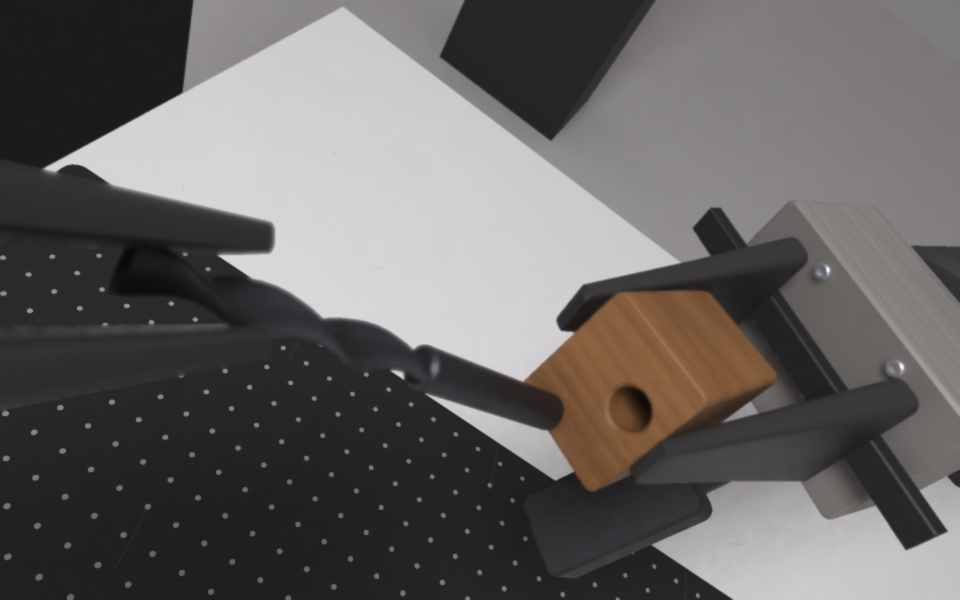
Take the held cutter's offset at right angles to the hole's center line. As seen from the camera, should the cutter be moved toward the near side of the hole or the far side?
near

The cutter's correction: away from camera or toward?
Toward the camera.

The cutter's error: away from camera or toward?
Away from the camera.

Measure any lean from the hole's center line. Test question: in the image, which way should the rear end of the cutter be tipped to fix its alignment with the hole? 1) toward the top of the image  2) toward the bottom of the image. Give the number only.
2

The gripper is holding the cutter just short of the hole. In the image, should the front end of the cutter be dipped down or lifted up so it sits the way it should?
up

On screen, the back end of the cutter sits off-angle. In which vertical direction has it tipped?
Up

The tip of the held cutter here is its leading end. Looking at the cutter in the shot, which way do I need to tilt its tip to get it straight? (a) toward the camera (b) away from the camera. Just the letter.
a
